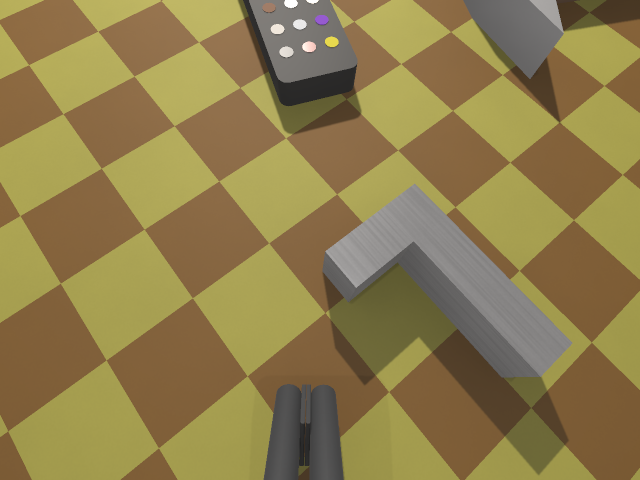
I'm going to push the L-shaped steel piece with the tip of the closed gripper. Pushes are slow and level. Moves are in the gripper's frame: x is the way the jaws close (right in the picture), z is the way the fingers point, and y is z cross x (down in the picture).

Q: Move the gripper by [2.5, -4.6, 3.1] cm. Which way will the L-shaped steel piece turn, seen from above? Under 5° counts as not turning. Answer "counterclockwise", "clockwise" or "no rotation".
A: clockwise

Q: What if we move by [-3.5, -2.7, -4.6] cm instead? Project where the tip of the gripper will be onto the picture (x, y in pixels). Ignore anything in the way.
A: [157, 431]
